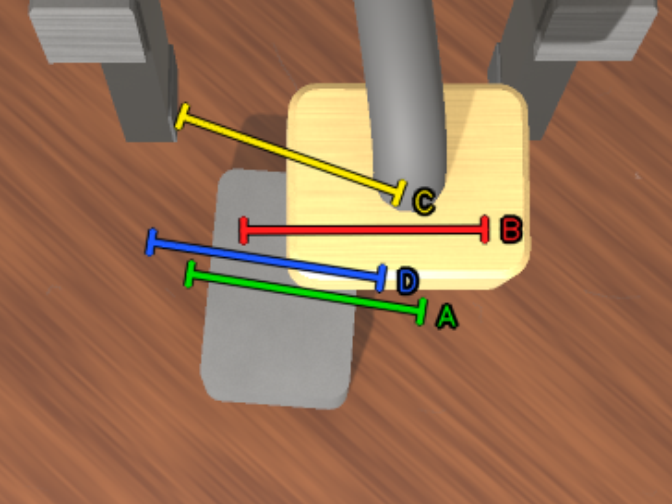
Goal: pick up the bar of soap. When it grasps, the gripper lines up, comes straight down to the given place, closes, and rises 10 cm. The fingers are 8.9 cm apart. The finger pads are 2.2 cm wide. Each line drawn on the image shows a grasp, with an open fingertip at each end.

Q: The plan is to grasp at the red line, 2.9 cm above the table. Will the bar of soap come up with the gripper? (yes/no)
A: no
